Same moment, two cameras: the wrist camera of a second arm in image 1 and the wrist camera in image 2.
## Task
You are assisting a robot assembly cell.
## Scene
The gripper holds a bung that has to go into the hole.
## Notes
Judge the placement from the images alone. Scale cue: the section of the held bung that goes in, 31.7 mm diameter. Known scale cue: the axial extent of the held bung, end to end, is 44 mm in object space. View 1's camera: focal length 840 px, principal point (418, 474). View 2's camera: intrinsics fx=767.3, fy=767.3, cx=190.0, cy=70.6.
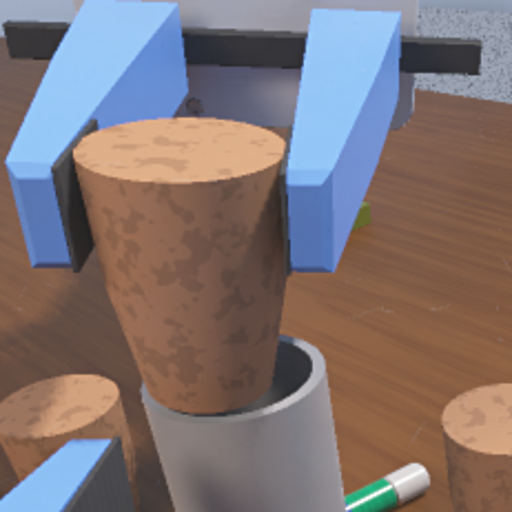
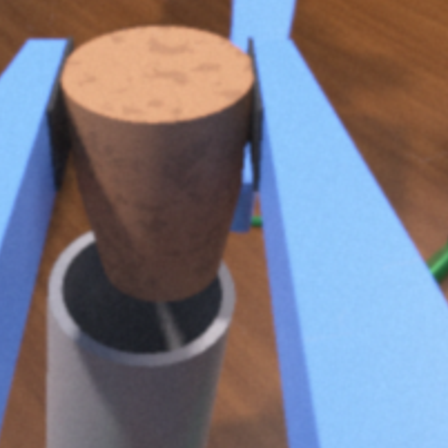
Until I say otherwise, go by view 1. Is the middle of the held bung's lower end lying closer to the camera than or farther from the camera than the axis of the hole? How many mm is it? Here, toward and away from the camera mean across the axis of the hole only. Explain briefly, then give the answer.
View 1: leading end at (210, 379), hole at (234, 374)
View 2: leading end at (162, 257), hole at (143, 286)
Let g be the gap along the axis, d the offset away from view 1's camera, and s the offset to the right in view 1
s ≈ -4.7 mm
In view 1 it looks 0.0 mm out along the axis: 0.89 g + 0.46 d + 0.01 s = 0.0
In view 2 it looks 6.1 mm out along the axis: 0.67 g - 0.72 d - 0.18 s = 6.1
Solving: g = 2.6 mm, d = -4.9 mm
Final answer: 4.9 mm closer
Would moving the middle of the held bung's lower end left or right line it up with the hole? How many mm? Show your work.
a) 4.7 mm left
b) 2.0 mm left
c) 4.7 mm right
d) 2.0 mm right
Leading end at (210, 379), hole at (234, 374)
Gap along the axis ≈ 2.6 mm
Pushed straight in, it lands at (213, 390)
Its miss has a component of 23.9 px left
Scale that way ≈ 5.13 px/mm
Offset = 23.9 / 5.13 = 4.7 mm
Final answer: c
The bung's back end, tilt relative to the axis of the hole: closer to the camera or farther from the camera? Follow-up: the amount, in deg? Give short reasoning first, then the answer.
If it were straight, the bung would be seen about 62° from end-on
It's seen about 59° from end-on
Its back end leans 62 - 59 = 3° closer to the camera, so its leading end points farther from the camera
Final answer: 3° closer
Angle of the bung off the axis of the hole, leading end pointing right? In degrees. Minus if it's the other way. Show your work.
Leading end at (210, 379)
30 mm back along its center line: (192, 230)
If it were straight, that would be at (174, 228)
The difference has a component of 17.0 px right
At about 5.92 px/mm, that's 17.0 / 5.92 = 2.9 mm
Its back end leans asin(2.9 / 30) = 6° that way, so its leading end points left
Final answer: -6
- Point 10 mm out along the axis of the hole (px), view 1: (224, 329)
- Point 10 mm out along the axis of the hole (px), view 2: (146, 250)
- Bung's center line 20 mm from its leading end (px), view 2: (160, 178)
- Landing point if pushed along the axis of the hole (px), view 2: (161, 266)
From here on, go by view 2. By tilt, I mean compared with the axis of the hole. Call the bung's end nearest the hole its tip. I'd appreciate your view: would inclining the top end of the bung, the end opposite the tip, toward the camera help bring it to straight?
Yes
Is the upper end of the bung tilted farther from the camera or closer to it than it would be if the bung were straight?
farther
